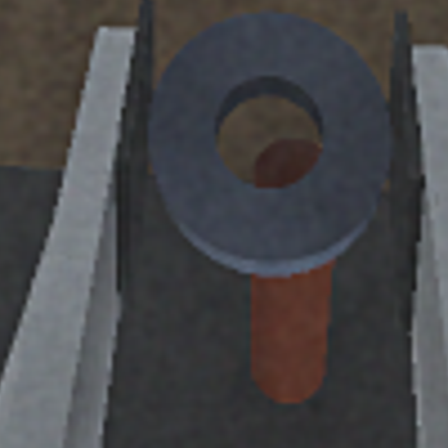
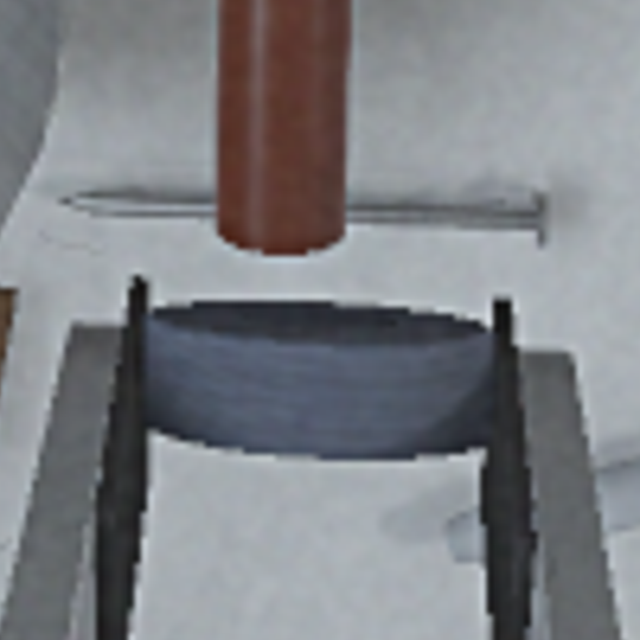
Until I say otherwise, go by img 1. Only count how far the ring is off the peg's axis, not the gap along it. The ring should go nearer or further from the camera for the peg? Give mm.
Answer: Further, 0.9 mm.

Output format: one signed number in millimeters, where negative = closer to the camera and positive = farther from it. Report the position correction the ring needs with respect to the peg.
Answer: 0.9

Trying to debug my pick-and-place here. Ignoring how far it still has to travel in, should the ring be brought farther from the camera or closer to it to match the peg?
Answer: Farther

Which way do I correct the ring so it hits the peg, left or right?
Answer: right

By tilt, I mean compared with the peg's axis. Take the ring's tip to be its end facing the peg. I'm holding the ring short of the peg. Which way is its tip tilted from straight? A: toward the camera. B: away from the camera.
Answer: B

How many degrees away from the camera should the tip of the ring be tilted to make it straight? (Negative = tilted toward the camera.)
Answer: -19°
